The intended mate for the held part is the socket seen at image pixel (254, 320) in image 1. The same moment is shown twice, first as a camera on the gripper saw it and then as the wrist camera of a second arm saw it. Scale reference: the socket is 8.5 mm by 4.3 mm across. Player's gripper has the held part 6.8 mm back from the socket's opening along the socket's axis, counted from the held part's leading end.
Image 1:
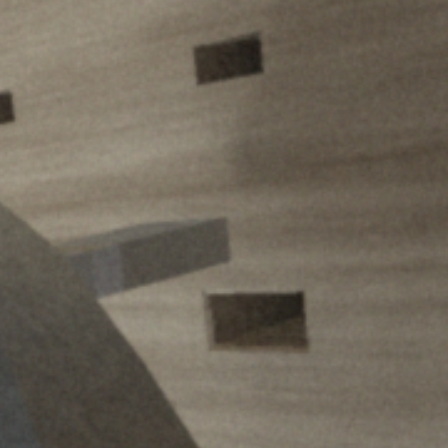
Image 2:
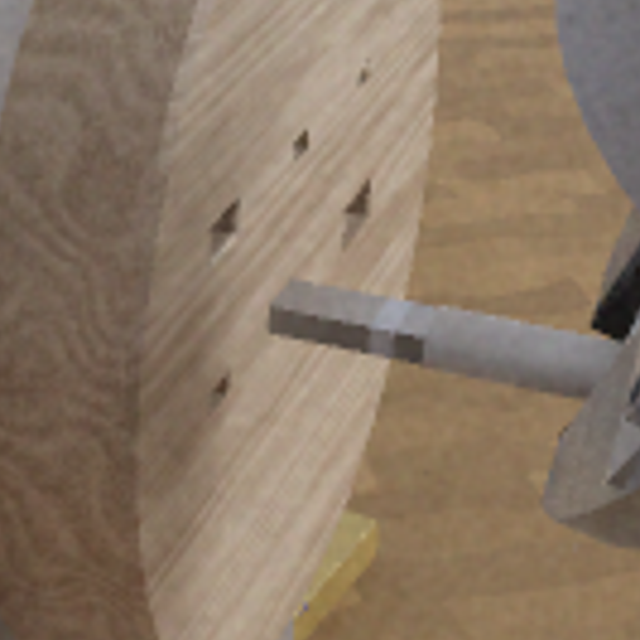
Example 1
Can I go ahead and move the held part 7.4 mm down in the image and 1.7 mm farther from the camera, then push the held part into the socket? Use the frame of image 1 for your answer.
Yes. It's already straight, so go ahead.

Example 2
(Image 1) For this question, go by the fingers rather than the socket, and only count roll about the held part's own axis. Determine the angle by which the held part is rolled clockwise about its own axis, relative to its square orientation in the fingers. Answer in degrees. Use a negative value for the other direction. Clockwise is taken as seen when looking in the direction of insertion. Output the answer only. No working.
27

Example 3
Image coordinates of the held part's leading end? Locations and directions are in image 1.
(188, 240)

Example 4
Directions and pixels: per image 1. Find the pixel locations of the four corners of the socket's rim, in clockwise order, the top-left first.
(206, 294), (300, 292), (305, 348), (211, 345)

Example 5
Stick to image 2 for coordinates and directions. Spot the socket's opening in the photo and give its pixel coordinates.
(224, 232)

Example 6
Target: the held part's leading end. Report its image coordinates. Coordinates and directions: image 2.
(278, 305)

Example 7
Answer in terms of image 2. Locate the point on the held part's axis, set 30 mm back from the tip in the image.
(539, 358)

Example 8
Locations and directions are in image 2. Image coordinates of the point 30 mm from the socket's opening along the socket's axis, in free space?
(483, 282)

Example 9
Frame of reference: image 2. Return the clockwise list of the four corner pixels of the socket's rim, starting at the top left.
(238, 199), (237, 234), (210, 265), (211, 229)

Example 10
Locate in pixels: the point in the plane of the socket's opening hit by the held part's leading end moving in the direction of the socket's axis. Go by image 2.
(222, 293)

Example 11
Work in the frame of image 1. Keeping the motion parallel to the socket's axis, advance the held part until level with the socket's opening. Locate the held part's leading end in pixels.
(245, 226)
